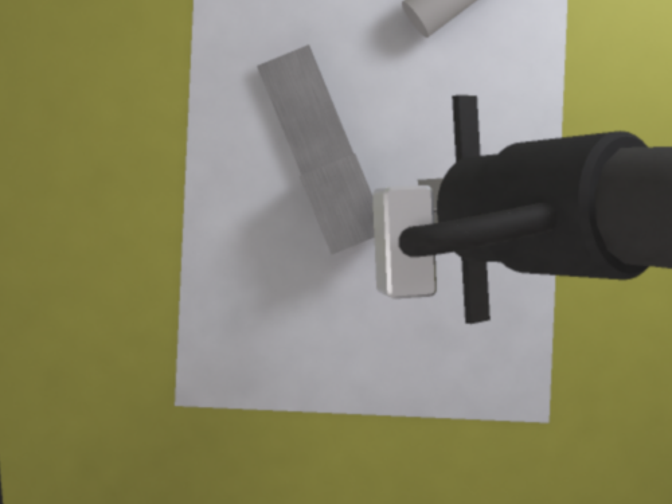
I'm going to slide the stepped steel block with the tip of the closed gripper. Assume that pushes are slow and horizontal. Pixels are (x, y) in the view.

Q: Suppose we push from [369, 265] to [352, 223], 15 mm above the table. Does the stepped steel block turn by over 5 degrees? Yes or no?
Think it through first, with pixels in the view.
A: In the view, it goes mostly up.
The center of mass is at [334, 181].
The push's line passes through the center of mass.
Pushing up, through the center of mass, slides it with almost no turn.
Answer: No
